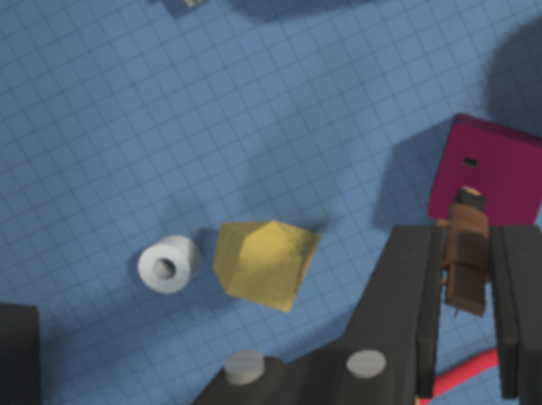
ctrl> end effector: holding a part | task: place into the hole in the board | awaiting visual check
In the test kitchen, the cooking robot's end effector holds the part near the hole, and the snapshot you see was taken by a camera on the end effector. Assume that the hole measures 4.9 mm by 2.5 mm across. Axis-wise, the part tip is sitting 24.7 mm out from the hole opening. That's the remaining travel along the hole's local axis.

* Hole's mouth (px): (470, 162)
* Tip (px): (469, 189)
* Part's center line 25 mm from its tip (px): (467, 220)
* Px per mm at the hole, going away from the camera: 2.8
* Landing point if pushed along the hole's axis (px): (468, 167)
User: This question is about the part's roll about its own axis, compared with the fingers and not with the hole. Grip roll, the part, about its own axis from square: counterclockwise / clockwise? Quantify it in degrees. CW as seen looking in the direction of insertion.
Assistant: Can't tell exactly from this view: probably between 40° clockwise and 3° clockwise. A closer look or another angle would help.
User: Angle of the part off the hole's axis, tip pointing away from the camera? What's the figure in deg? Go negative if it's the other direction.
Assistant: 0
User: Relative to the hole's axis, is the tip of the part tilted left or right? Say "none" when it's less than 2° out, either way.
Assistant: none
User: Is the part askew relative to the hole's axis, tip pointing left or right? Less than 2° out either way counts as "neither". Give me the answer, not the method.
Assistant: neither
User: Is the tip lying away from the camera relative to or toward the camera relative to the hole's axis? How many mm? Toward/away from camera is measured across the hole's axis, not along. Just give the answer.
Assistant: 1.8 mm away
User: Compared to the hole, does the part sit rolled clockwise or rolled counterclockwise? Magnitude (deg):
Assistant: Unclear from this view: somewhere between 27° clockwise and 10° counterclockwise. I'd look again from closer, or from another side.
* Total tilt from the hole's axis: 1°
